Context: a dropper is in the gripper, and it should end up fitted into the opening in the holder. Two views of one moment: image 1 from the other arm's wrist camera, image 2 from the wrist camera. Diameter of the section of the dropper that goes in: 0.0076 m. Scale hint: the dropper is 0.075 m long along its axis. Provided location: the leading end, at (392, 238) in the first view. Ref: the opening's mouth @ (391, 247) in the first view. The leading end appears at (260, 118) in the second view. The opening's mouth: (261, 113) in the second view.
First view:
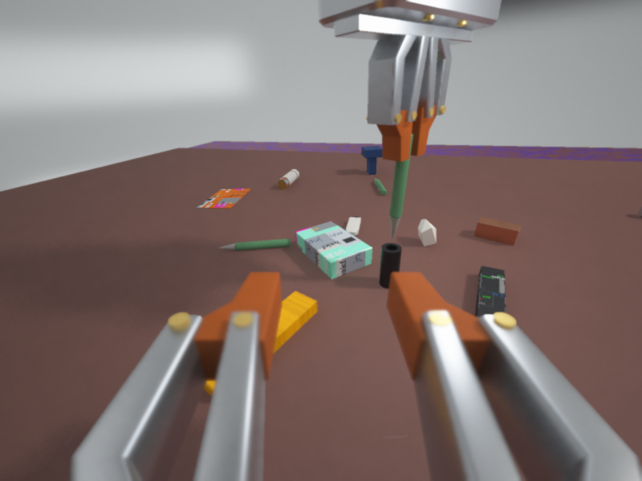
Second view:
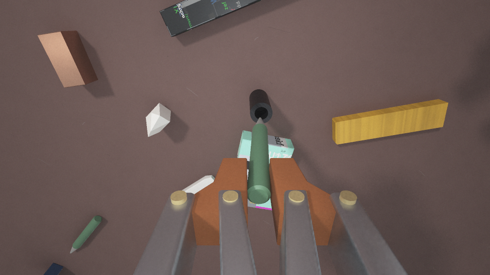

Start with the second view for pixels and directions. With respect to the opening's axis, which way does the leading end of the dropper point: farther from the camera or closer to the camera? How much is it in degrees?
1 degree farther

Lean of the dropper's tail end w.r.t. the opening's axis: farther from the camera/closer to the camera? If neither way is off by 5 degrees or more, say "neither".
neither

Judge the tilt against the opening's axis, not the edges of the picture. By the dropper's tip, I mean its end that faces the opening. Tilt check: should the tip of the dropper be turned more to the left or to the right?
left

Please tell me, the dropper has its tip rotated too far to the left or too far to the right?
Too far to the right.
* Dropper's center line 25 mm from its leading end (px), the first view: (396, 207)
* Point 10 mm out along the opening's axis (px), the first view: (392, 236)
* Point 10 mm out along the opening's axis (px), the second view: (262, 118)
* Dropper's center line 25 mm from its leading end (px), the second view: (259, 135)
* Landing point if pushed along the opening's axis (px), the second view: (259, 114)
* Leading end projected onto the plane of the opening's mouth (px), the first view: (391, 246)
